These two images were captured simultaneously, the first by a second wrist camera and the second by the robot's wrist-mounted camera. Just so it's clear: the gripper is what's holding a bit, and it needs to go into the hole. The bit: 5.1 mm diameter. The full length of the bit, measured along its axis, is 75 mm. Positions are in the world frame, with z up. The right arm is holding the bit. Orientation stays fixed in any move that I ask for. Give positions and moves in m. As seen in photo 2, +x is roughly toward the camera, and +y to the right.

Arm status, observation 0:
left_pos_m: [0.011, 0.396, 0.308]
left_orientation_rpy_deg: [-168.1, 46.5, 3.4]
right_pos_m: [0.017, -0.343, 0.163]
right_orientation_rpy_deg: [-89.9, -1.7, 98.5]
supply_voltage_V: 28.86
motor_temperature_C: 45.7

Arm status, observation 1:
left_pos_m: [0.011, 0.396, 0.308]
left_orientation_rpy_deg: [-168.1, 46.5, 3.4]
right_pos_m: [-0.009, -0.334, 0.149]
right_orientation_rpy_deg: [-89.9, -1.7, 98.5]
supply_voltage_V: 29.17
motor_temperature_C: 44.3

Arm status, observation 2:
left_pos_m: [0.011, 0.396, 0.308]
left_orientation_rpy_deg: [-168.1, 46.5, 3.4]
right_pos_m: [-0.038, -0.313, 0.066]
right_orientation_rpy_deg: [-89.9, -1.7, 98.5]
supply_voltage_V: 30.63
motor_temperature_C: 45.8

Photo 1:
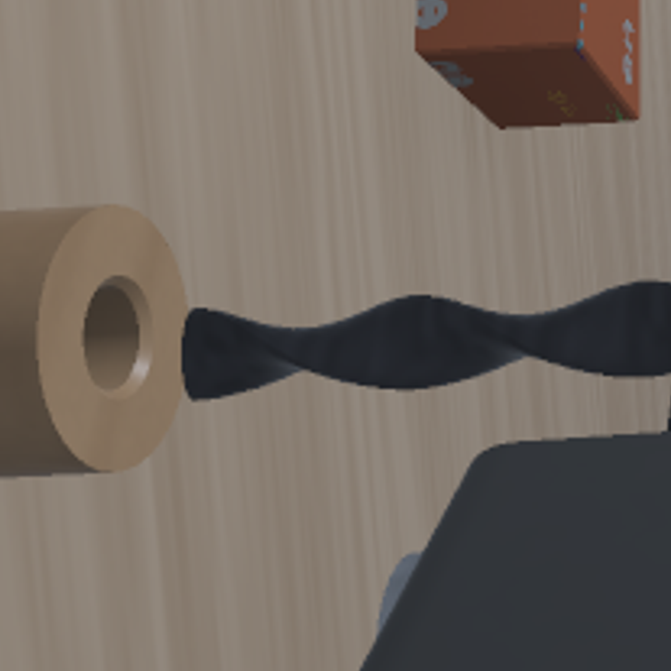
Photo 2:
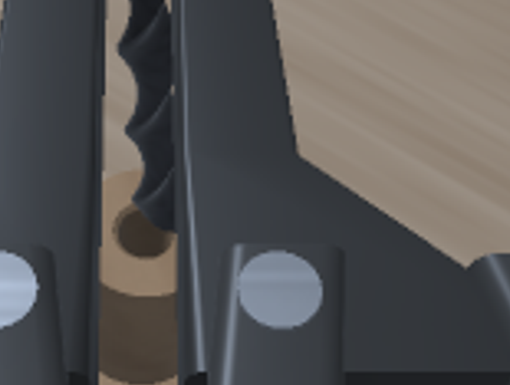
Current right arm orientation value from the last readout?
[-89.9, -1.7, 98.5]
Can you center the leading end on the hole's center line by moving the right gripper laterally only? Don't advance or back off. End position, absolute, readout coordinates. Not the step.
[-0.038, -0.314, 0.066]
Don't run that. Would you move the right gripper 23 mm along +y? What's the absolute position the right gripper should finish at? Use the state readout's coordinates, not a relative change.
[-0.038, -0.290, 0.066]
